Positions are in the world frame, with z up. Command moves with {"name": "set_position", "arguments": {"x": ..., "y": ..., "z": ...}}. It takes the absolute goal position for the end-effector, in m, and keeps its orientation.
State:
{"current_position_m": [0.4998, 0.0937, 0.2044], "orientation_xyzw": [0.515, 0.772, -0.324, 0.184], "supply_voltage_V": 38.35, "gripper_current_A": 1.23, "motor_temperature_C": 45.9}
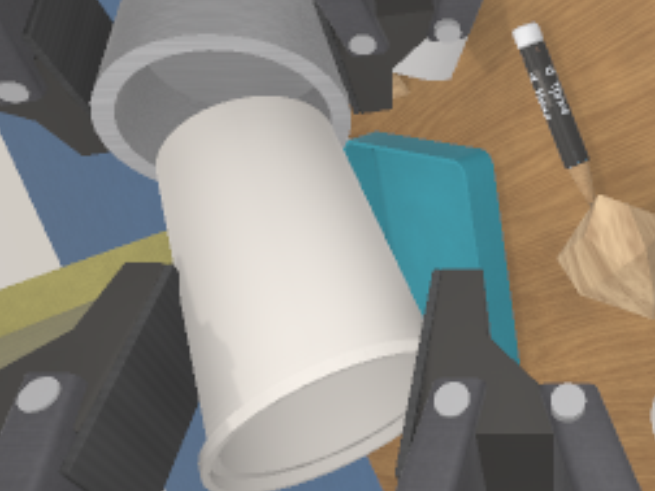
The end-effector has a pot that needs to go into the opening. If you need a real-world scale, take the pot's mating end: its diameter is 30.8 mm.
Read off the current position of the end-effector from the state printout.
[0.4998, 0.0937, 0.2044]
